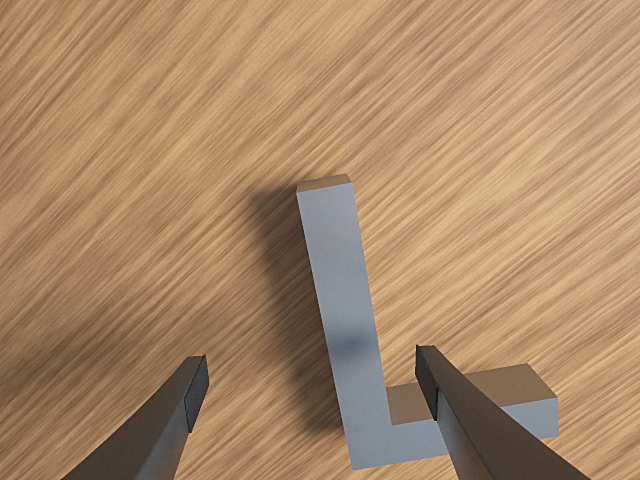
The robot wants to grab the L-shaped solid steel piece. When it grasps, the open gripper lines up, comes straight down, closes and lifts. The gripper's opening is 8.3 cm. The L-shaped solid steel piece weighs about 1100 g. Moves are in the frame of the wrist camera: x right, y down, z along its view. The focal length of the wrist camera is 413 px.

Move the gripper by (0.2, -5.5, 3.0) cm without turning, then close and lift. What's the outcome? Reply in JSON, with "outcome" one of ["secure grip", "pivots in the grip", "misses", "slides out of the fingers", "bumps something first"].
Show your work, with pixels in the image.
Open fingertips: (229, 231) and (405, 224)
Their height above the table: 0.5 cm
Way in: clear.
The fingers overlap it by 2.4 cm from their tips.
Width at the pads: 2.5 cm
Once gripped, the pads press on it about 10° from head-on.
Weight: about 1100 g
Center of mass: (393, 358), 7.2 cm horizontally from the middle of where it's gripped
That's more twist than the pads can resist.
Answer: {"outcome": "pivots in the grip"}

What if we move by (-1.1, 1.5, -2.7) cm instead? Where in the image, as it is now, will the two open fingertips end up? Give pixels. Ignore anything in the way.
(153, 440) and (400, 427)

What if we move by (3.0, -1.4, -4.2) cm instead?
(269, 366) and (546, 353)
